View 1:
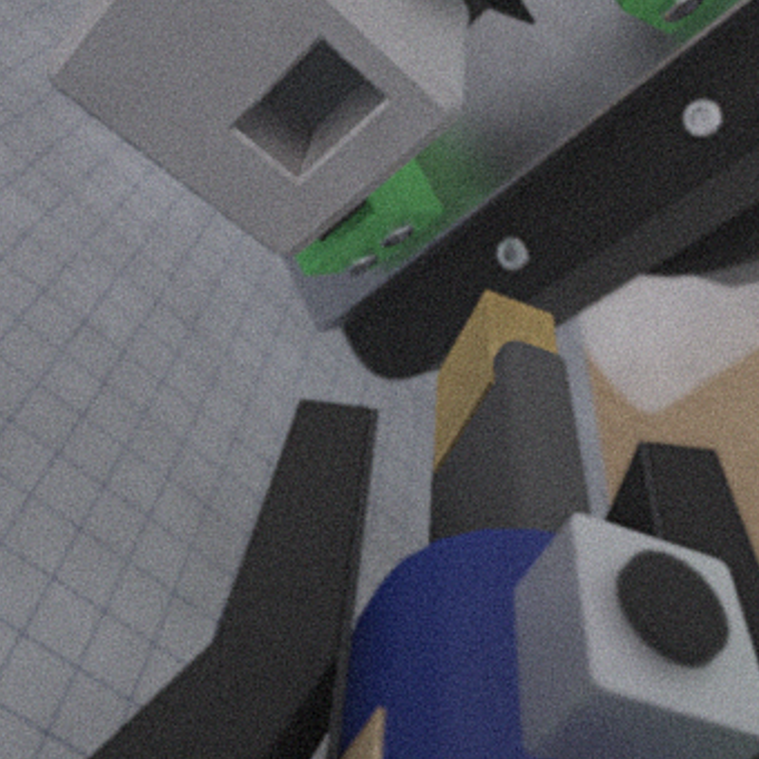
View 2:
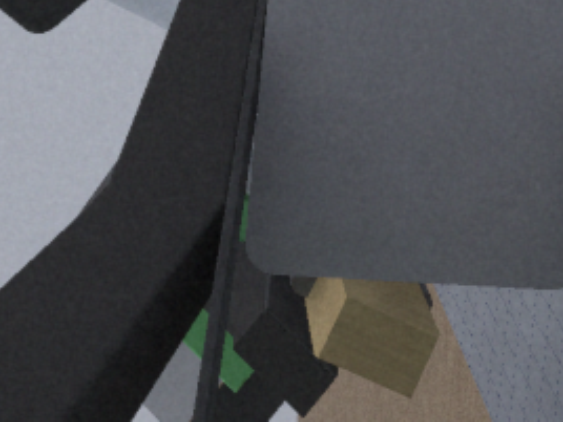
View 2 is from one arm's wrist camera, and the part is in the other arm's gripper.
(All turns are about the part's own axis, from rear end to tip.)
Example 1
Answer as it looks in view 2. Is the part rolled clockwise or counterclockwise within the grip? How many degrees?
counterclockwise, 16°
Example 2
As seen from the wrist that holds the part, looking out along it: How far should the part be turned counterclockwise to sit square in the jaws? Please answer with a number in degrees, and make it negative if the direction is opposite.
+16
